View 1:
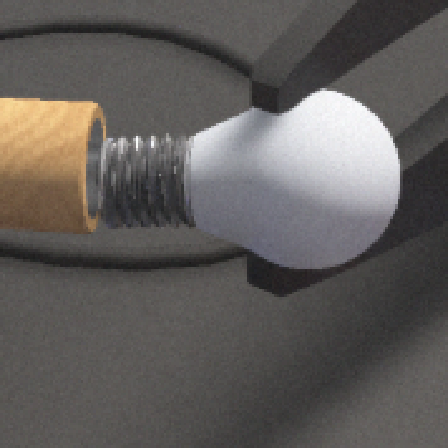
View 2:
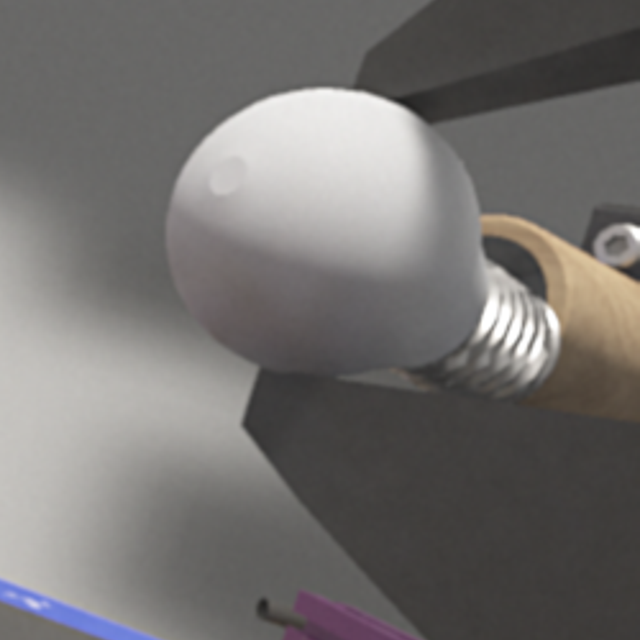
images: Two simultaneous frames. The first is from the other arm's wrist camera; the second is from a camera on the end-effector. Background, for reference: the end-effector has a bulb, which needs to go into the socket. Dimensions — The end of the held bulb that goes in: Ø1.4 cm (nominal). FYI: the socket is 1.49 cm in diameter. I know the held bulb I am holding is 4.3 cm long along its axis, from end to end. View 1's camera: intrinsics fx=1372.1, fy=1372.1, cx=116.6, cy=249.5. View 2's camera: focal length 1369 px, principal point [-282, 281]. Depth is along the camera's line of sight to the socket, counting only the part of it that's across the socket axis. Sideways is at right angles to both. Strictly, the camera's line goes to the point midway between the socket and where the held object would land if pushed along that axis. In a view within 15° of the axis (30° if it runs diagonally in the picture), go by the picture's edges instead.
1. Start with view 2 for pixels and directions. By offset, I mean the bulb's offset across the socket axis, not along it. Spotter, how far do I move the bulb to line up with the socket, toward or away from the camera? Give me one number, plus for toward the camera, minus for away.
-5.1 mm

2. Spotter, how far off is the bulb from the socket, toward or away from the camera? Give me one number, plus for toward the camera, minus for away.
+5.1 mm

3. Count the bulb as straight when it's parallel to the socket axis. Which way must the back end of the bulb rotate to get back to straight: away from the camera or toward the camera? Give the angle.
Toward the camera, 3°

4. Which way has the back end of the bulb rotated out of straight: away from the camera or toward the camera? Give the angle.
Away from the camera, 3°

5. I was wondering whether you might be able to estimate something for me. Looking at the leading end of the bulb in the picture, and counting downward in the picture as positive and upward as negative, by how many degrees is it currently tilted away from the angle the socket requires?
+5°

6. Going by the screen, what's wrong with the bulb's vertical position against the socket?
It's low
